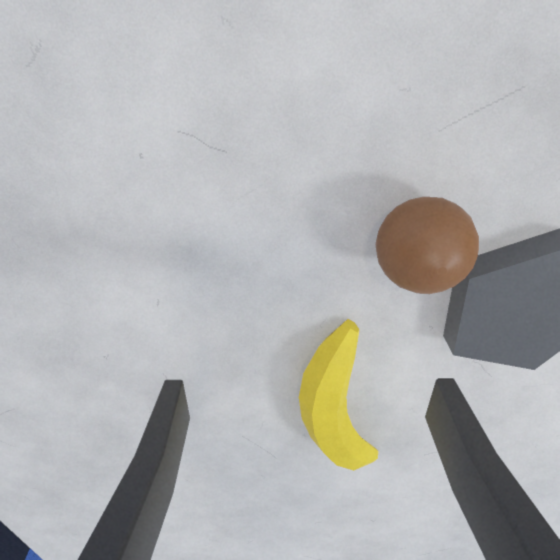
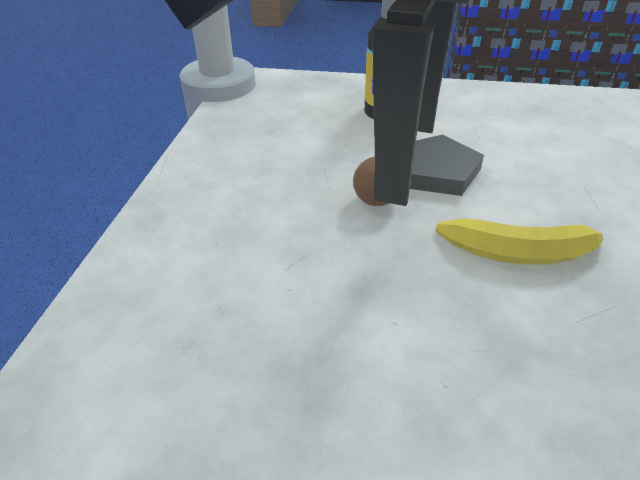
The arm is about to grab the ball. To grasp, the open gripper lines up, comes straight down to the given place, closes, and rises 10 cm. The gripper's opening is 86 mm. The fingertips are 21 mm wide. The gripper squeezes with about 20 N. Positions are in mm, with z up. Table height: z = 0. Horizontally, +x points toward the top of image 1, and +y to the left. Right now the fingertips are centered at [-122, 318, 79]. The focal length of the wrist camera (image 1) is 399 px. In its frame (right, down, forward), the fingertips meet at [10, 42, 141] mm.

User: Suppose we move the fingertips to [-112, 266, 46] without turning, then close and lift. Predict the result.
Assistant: The fingers miss it, and close on air.

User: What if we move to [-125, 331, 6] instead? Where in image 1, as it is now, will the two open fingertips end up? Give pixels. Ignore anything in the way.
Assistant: [189, 289] and [358, 289]

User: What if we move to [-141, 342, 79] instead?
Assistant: [131, 434] and [357, 433]
